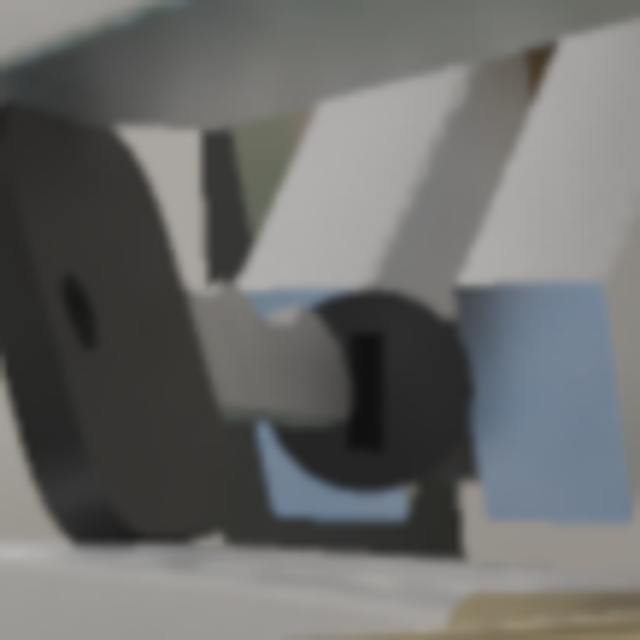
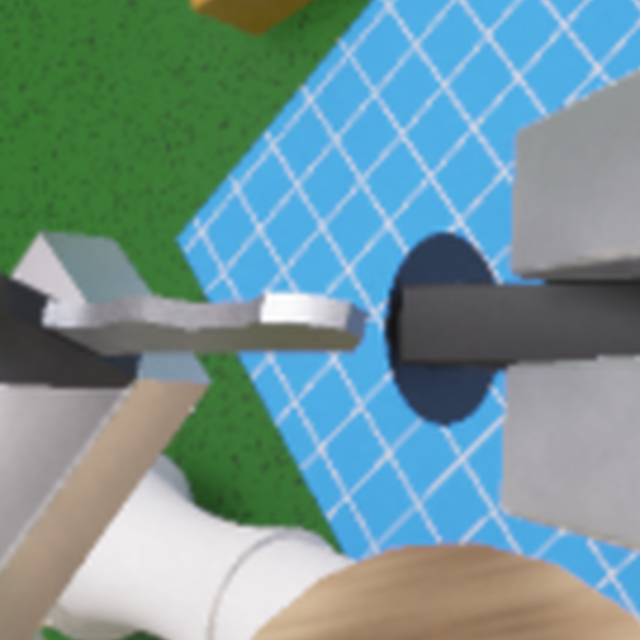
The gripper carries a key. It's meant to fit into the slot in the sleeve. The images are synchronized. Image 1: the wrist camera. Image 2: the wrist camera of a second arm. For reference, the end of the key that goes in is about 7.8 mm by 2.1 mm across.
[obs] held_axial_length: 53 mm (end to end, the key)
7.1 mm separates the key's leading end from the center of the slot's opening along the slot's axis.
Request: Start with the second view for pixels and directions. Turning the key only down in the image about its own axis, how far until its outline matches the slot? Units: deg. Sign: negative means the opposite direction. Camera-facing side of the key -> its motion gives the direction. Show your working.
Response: Across its tip, its midline runs from (353, 334) to (360, 307)
Matched to the slot, that would run from (356, 335) to (357, 306)
So it's rolled about 17° up in the image
Final answer: 17
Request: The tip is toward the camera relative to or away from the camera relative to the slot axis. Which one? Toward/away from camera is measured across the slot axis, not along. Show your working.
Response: The second view: tip at (356, 321), slot at (446, 329)
The first view: tip at (327, 366), slot at (366, 391)
Let g be the gap along the axis, d the offset away from the second view's camera, and s the offset downward in the second view
s ≈ -0.6 mm
In the second view it looks 6.4 mm out along the axis: 0.8 g - 0.6 d = 6.4
In the first view it looks -1.2 mm across the axis (down is positive): 1.0 d - 0.09 s = -1.2
Solving: g = 7.1 mm, d = -1.3 mm
Final answer: Toward
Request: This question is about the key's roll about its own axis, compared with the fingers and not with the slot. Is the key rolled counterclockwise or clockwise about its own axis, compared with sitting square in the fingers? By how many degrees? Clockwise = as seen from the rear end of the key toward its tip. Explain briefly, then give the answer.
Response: Across its tip, its midline runs from (353, 334) to (360, 307)
Square in the fingers, that would run from (356, 335) to (357, 306)
So it's rolled about 17° counterclockwise
Final answer: Counterclockwise, 17 deg
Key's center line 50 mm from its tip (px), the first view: (42, 320)
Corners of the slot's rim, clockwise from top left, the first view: (349, 331), (385, 330), (383, 452), (347, 451)
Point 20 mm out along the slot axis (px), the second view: (238, 330)
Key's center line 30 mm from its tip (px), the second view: (79, 326)
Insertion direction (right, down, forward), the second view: [0.68, 0.02, -0.73]
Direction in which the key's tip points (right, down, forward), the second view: [0.68, 0.02, -0.73]
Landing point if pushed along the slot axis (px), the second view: (435, 320)
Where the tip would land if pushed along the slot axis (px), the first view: (358, 372)
